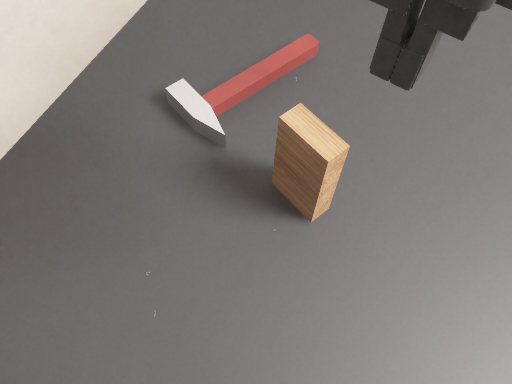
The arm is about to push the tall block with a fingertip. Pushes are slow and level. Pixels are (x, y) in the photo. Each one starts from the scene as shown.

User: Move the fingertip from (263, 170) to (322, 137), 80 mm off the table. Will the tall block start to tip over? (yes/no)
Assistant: yes

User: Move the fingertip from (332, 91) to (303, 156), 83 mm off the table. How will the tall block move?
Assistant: It starts to tip over.
